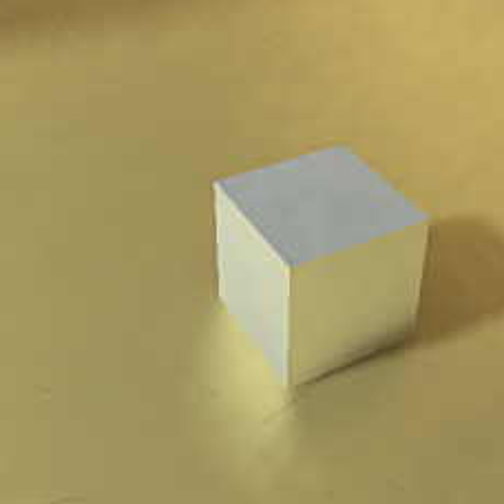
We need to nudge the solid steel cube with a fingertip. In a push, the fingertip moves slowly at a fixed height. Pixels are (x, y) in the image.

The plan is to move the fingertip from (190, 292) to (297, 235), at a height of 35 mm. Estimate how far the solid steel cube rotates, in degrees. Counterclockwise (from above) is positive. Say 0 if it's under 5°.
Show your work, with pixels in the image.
In the image, it goes mostly right.
The center of mass is at (316, 260). Projected to the push's height, it's at (317, 226).
The push's line passes through the center of mass.
Pushing right, through the center of mass, slides it with almost no turn.
Answer: 0
